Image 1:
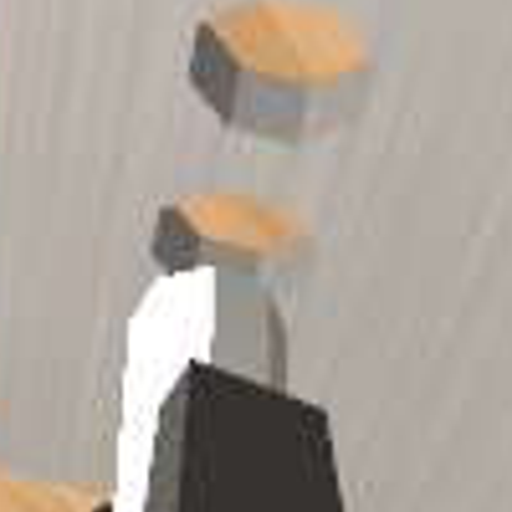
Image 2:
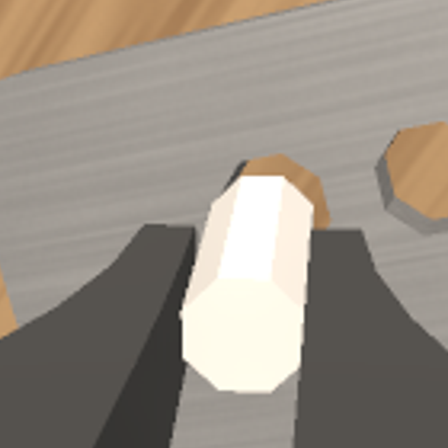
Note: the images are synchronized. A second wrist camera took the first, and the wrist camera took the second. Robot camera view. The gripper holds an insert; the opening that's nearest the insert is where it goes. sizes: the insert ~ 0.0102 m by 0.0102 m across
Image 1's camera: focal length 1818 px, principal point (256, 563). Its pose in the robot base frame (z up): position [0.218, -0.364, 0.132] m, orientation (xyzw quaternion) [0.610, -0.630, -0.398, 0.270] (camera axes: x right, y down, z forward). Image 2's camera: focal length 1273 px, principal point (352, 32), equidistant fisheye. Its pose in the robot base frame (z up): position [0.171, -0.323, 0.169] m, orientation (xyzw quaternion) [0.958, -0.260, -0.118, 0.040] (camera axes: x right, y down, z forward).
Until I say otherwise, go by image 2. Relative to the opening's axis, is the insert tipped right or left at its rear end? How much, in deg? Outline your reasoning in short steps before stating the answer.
Tip at (262, 224)
20 mm back along its center line: (249, 301)
If it were straight, that would be at (201, 287)
The difference has a component of 47.0 px right
At about 10.97 px/mm, that's 47.0 / 10.97 = 4.3 mm
Its rear end leans asin(4.3 / 20) = 12° that way, so its tip points left
Answer: right, 12°
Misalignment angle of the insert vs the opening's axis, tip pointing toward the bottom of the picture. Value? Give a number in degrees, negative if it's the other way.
-3
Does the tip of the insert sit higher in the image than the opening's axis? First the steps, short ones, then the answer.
Tip at (262, 224), opening at (274, 209)
Gap along the axis ≈ 8.6 mm
Pushed straight in, it lands at (284, 201)
Its miss has a component of 8.2 px toward the top of the picture
Scale that way ≈ 8.83 px/mm
Offset = 8.2 / 8.83 = 0.9 mm
Answer: yes
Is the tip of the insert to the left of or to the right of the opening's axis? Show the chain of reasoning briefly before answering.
Tip at (262, 224), opening at (274, 209)
Gap along the axis ≈ 8.6 mm
Pushed straight in, it lands at (284, 201)
Its miss has a component of 10.0 px right
Scale that way ≈ 8.91 px/mm
Offset = 10.0 / 8.91 = 1.1 mm
Answer: right
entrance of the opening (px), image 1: (233, 251)
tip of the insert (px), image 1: (208, 327)
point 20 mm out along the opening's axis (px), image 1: (188, 469)
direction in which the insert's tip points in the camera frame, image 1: [0.01, -0.73, 0.68]
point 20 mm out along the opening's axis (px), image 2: (218, 266)
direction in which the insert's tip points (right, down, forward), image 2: [-0.01, -0.19, 0.98]
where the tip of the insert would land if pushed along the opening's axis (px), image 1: (227, 237)
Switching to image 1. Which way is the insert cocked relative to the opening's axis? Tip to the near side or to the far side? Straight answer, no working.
far side
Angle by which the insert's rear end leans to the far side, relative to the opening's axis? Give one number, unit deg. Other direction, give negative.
-11
